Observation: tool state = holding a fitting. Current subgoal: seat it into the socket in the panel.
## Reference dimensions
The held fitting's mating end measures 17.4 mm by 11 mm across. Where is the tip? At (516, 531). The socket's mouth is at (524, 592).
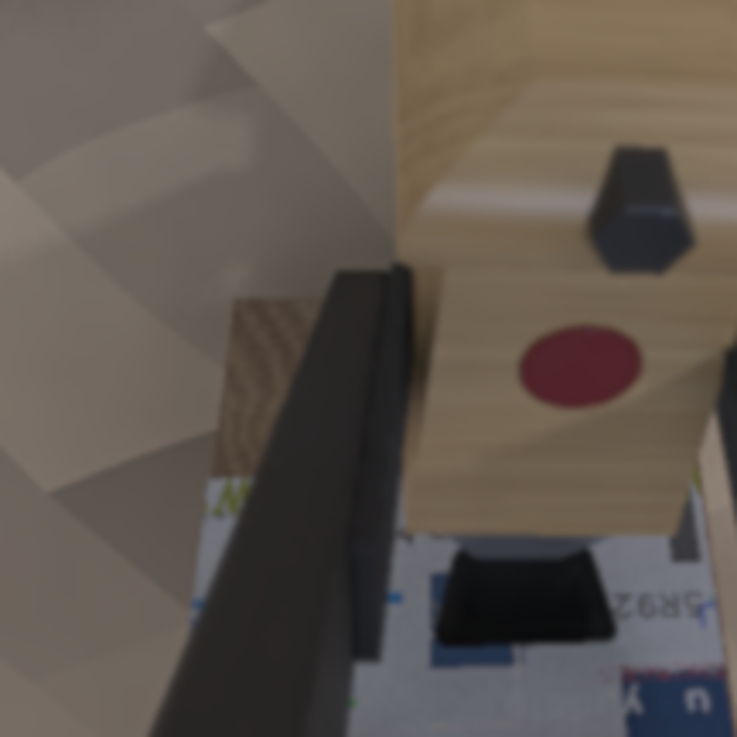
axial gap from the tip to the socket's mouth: 3.7 mm
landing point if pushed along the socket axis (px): (516, 554)
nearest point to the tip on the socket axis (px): (524, 569)

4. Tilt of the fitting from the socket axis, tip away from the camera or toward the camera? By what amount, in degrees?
away, 2°

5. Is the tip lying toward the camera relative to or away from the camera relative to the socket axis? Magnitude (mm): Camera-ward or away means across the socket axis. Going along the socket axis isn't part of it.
away, 4.3 mm

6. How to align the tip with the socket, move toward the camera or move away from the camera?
toward

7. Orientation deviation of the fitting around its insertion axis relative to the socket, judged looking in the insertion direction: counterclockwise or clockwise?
counterclockwise

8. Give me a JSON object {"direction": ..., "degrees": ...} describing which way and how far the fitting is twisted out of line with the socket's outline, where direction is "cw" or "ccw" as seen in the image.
{"direction": "ccw", "degrees": 2}
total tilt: 8°
